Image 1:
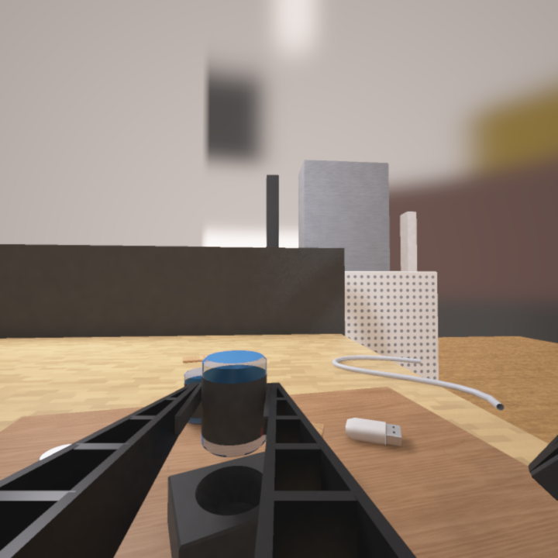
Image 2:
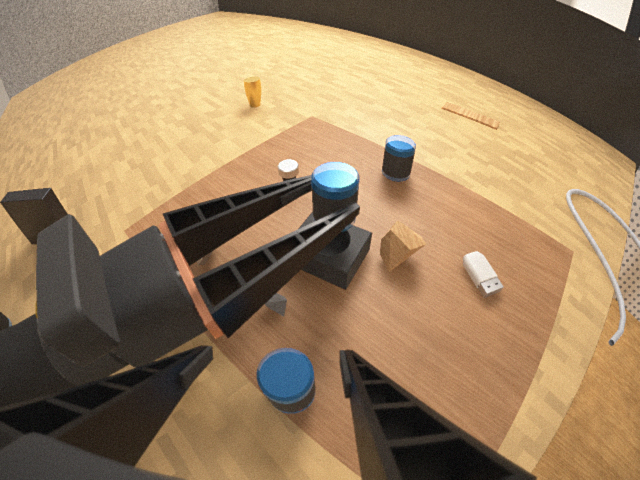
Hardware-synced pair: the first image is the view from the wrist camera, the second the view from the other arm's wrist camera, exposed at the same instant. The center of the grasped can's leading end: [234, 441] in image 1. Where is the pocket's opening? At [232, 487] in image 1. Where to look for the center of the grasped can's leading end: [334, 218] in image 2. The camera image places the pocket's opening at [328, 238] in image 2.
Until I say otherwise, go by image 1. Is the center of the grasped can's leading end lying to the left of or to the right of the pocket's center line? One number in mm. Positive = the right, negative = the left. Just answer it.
0.9
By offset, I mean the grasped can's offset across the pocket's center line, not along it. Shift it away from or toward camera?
Toward
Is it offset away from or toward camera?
Away
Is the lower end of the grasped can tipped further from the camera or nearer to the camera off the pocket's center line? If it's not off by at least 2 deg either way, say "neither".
neither
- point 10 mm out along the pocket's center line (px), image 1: [232, 466]
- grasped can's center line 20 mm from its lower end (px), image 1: [234, 401]
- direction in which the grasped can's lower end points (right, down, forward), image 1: [0.00, 1.00, -0.03]
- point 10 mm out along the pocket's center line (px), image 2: [328, 229]
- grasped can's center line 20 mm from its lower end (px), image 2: [334, 199]
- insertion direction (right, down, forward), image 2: [0.01, 0.65, 0.76]
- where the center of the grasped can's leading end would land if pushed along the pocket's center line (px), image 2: [333, 235]
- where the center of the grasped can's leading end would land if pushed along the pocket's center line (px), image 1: [234, 480]
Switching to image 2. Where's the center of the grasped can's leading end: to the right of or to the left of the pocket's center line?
right
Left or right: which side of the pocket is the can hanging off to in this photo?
right
